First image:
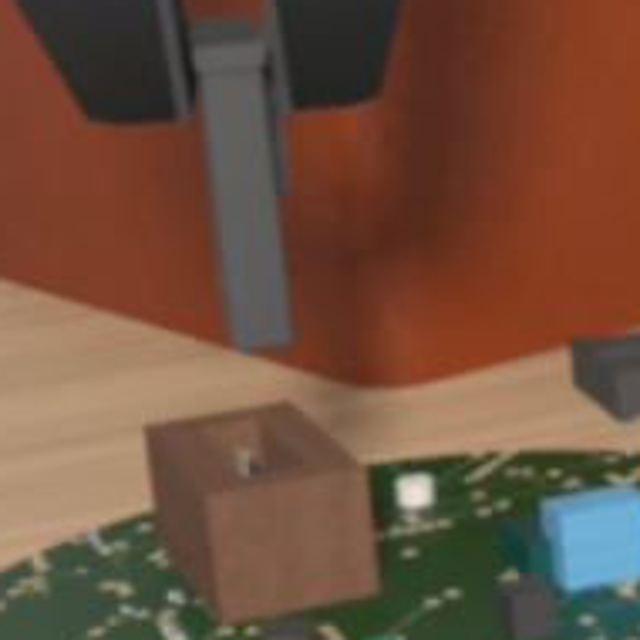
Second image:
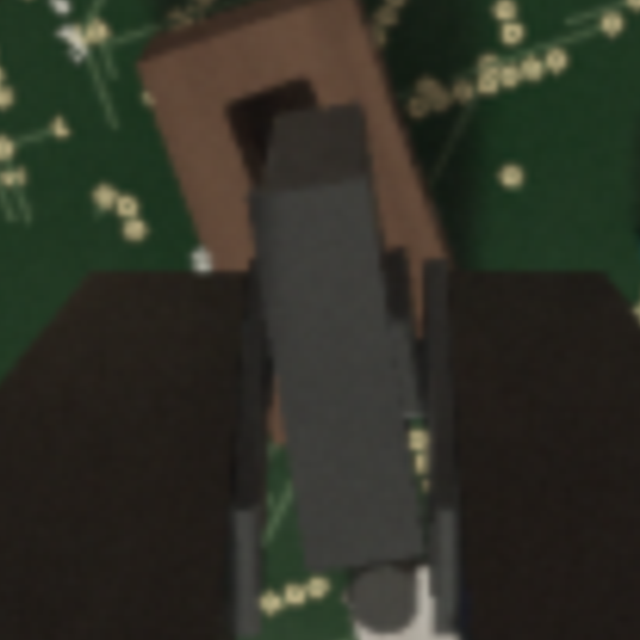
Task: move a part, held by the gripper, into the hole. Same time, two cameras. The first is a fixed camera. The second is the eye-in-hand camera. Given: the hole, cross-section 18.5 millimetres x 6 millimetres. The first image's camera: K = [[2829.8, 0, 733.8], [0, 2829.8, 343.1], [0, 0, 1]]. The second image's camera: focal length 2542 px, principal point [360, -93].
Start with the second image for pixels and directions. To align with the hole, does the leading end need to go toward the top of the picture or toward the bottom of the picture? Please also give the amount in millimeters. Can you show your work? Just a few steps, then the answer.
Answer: Leading end at [340, 251], hole at [312, 220]
Gap along the axis ≈ 11.1 mm
Pushed straight in, it lands at [342, 211]
Its miss has a component of 8.9 px toward the top of the picture
Scale that way ≈ 15.04 px/mm
Offset = 8.9 / 15.04 = 0.6 mm
So: down, 0.6 mm
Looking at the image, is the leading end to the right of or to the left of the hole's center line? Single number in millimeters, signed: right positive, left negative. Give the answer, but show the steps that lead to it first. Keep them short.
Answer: Leading end at [340, 251], hole at [312, 220]
Gap along the axis ≈ 11.1 mm
Pushed straight in, it lands at [342, 211]
Its miss has a component of 29.5 px right
Scale that way ≈ 15.44 px/mm
Offset = 29.5 / 15.44 = 1.9 mm
So: 1.9
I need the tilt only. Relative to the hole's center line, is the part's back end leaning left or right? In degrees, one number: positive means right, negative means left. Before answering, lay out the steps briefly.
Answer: Leading end at [340, 251]
20 mm back along its center line: [337, 338]
If it were straight, that would be at [337, 338]
The difference has a component of 0.0 px right
At about 19.02 px/mm, that's 0.0 / 19.02 = 0.0 mm
Its back end leans asin(0.0 / 20) = 0° that way
So: 0
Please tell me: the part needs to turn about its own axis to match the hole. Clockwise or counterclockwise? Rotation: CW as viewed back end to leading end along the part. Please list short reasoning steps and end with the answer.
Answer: Across its leading end, its midline runs from [295, 257] to [385, 244]
Matched to the hole, that would run from [297, 265] to [383, 236]
So it's rolled about 10° clockwise
So: counterclockwise
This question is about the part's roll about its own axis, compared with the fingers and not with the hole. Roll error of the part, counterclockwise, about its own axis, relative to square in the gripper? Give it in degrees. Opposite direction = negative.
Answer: 9
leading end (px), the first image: [257, 327]
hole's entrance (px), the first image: [250, 445]
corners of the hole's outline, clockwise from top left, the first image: [196, 428], [257, 417], [307, 463], [242, 475]
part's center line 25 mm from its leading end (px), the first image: [225, 58]
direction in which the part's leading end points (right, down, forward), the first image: [0.07, 0.97, 0.25]
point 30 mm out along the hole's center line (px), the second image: [301, 343]
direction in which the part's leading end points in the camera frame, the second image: [0.00, -0.10, 1.00]
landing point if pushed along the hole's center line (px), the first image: [271, 441]
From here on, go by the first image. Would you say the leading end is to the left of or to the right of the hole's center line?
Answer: right
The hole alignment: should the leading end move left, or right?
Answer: left
